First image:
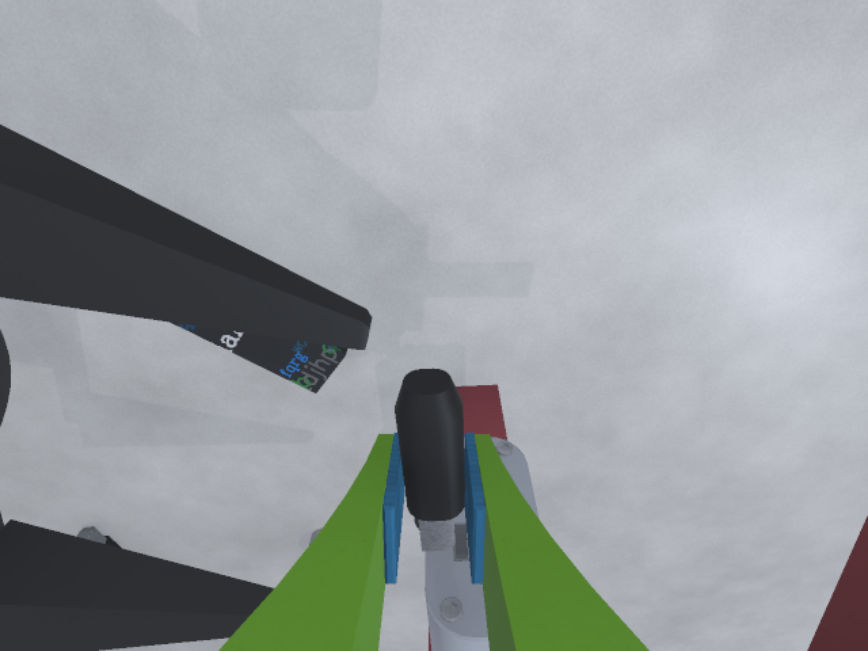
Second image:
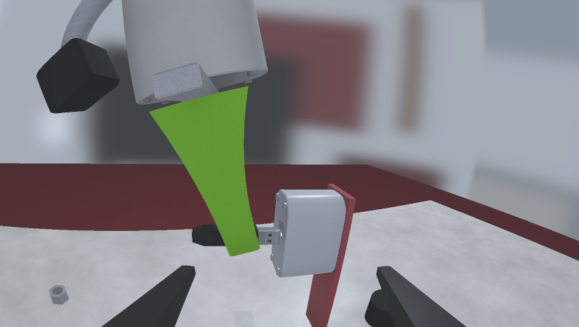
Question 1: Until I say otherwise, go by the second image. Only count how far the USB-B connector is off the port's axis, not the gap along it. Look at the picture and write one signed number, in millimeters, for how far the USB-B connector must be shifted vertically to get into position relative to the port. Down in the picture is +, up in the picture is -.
-3 mm

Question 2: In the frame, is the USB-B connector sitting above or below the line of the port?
Below

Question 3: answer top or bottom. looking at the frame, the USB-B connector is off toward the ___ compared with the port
bottom

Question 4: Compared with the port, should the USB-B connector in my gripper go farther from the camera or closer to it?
It should go farther from the camera.

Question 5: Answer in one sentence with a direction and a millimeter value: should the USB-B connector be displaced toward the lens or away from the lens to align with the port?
It should be displaced 7 mm away from the lens.

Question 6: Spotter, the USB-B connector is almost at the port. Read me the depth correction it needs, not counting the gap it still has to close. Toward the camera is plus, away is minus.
-7 mm
